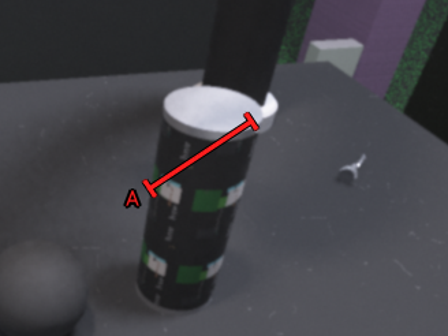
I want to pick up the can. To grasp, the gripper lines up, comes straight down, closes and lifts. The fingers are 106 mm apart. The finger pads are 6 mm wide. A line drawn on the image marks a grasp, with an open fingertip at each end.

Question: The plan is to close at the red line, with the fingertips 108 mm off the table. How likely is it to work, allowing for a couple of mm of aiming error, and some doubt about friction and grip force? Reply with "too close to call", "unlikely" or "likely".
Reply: likely
